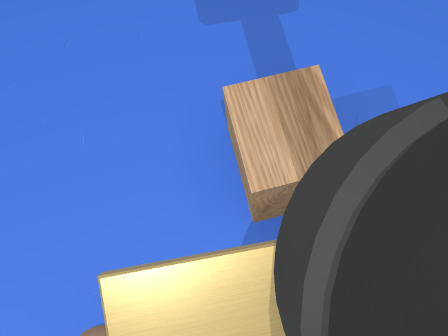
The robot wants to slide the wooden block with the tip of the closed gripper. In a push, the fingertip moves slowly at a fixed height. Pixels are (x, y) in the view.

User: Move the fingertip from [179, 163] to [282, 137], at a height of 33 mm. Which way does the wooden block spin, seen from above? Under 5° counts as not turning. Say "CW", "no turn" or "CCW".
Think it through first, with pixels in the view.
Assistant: In the view, it goes mostly right.
The center of mass is at [285, 145]. Projected to the push's height, it's at [286, 137].
The push's line passes through the center of mass.
Pushing right, through the center of mass, slides it with almost no turn.
Answer: no turn
